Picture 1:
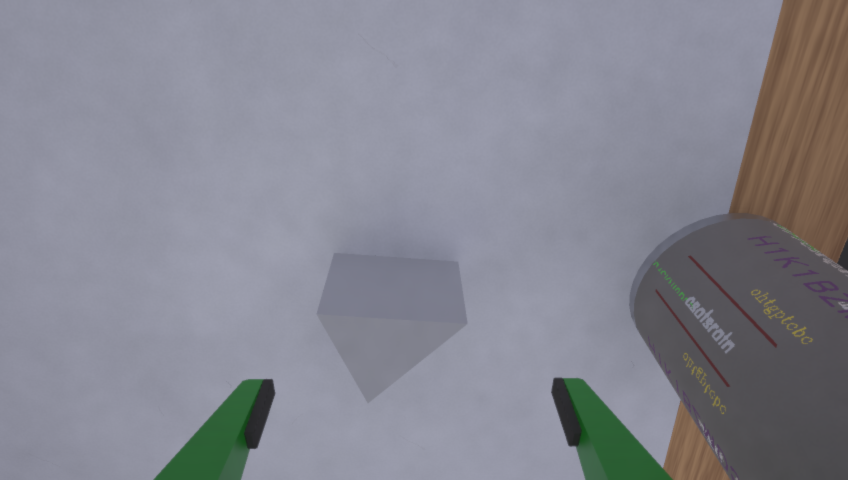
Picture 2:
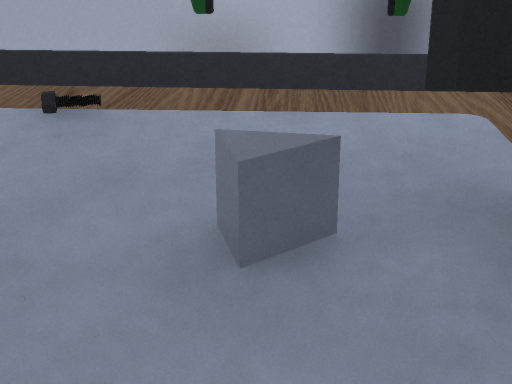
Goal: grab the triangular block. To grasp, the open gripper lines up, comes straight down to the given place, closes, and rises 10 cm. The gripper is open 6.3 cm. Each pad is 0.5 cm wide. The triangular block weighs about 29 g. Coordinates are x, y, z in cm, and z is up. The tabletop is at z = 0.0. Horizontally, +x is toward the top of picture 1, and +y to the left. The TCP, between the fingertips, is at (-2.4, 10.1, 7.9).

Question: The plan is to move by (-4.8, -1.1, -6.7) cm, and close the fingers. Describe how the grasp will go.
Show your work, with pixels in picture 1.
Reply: Open fingertips: (362, 354) and (524, 353)
Their height above the table: 1.3 cm
Way in: clear.
The fingers overlap it by 2.6 cm from their tips.
They only catch its edge, so the first finger pushes it aside.
Answer: A finger catches its edge, and pushes it aside.

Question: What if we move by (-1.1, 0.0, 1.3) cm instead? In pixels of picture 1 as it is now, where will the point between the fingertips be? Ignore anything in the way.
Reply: (414, 469)

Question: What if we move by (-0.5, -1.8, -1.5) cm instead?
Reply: (483, 358)

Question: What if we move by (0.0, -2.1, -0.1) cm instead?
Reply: (504, 380)

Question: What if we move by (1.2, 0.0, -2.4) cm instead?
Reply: (413, 284)
